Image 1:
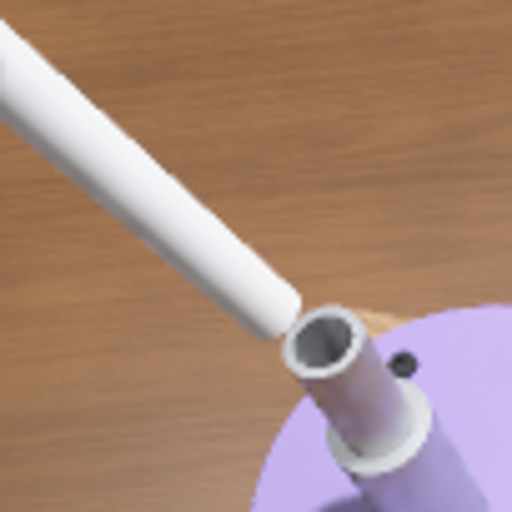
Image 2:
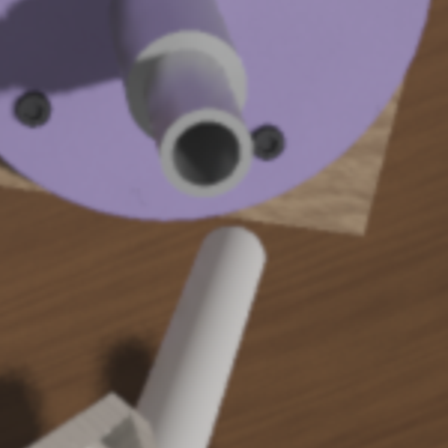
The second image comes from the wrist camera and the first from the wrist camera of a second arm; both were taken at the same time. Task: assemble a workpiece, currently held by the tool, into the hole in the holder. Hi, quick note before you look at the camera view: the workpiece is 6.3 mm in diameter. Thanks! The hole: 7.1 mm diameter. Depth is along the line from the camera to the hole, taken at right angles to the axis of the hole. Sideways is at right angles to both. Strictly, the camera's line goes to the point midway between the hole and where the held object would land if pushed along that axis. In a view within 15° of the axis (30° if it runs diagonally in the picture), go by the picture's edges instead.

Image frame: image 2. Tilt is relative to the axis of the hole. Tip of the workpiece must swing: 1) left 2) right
1
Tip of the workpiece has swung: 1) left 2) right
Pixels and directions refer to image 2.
2
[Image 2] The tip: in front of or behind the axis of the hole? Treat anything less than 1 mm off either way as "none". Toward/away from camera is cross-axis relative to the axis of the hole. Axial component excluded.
Behind
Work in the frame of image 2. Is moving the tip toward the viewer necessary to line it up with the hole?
Yes
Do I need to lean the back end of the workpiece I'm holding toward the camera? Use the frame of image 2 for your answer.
No.
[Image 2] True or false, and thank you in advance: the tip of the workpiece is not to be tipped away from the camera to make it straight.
True
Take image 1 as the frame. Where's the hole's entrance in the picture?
(322, 341)
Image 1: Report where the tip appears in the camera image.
(275, 314)
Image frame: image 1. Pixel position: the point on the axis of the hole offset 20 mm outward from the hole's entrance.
(254, 239)
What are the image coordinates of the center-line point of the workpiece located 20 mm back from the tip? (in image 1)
(148, 201)
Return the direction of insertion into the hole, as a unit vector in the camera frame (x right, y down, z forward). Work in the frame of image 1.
[0.27, 0.58, 0.77]
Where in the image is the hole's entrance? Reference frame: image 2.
(206, 153)
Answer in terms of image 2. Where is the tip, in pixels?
(231, 256)
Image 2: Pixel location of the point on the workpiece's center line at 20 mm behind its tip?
(201, 342)
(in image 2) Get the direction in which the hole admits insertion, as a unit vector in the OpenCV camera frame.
[-0.04, -0.48, 0.88]
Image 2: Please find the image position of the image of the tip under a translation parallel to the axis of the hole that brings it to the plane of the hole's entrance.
(214, 201)
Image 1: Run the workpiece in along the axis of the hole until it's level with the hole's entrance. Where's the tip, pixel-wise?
(322, 382)
